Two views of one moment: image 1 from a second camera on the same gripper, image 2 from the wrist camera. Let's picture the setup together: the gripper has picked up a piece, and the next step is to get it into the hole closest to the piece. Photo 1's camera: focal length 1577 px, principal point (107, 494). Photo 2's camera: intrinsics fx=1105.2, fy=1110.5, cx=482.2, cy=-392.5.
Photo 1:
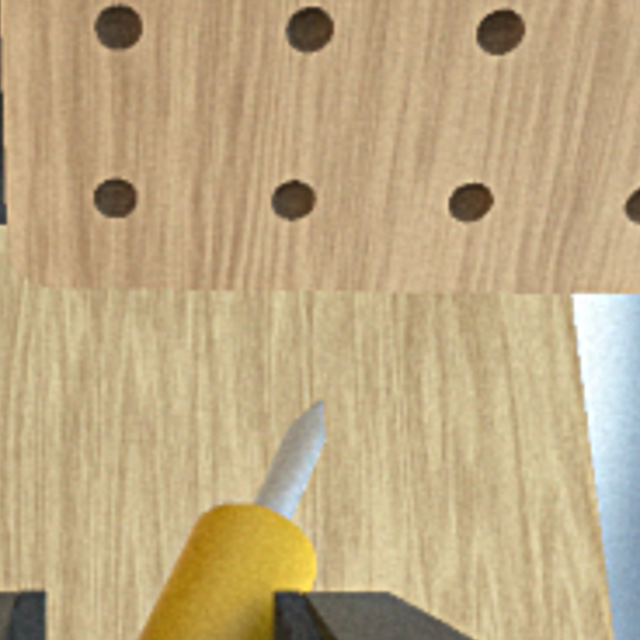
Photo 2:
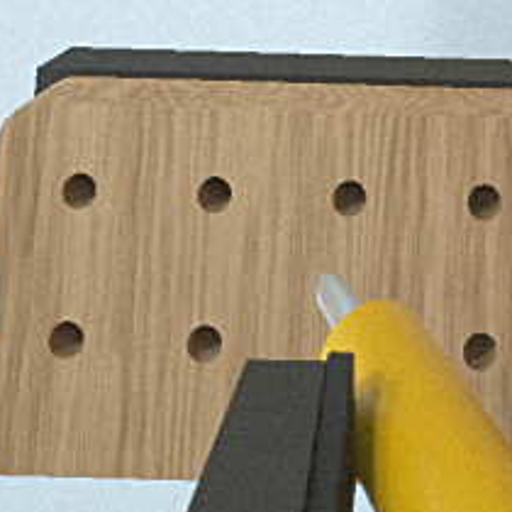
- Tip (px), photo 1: (320, 402)
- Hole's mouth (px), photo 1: (293, 200)
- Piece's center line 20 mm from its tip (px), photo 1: (263, 530)
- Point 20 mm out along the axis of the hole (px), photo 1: (311, 294)
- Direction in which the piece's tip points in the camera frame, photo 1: [0.34, -0.60, 0.72]
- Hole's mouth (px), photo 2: (349, 198)
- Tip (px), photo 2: (321, 273)
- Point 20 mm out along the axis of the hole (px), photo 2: (333, 252)
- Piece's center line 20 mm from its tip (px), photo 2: (365, 348)
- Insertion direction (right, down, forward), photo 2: [-0.01, 0.17, 0.98]
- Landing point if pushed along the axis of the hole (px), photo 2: (353, 175)
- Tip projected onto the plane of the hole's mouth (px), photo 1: (287, 225)
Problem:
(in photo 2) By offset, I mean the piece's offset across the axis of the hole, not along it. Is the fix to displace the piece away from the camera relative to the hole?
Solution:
Yes
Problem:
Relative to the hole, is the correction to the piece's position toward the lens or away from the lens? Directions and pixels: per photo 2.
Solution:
Away from the lens
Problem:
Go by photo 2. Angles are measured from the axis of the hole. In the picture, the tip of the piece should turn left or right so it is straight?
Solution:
right
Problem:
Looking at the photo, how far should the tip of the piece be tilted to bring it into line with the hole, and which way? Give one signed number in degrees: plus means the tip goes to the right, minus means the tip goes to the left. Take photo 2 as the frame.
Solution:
18.9°
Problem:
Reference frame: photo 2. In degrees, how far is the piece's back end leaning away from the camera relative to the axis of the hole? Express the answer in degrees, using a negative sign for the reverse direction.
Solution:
-7.0
